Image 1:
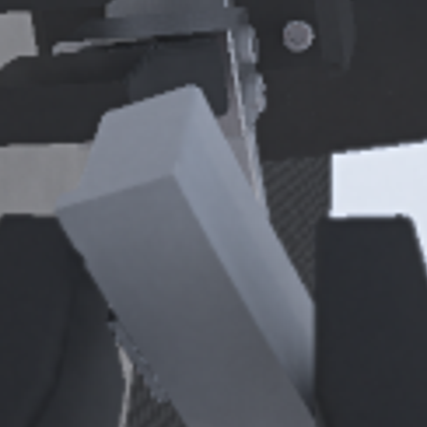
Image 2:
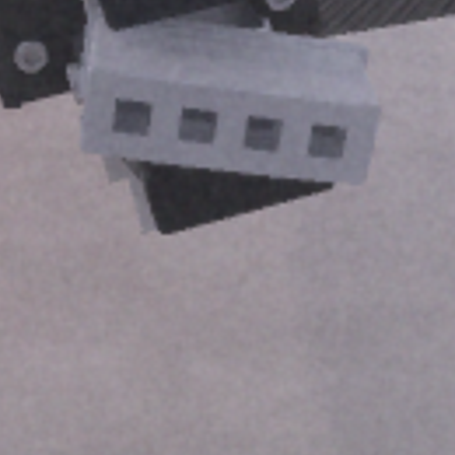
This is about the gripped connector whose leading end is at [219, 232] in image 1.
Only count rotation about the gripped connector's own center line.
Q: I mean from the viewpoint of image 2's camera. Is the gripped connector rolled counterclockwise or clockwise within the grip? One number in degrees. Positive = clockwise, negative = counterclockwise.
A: 20

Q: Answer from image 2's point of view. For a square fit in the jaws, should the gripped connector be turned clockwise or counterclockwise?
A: Counterclockwise

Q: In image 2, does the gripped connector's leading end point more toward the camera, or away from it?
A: Toward
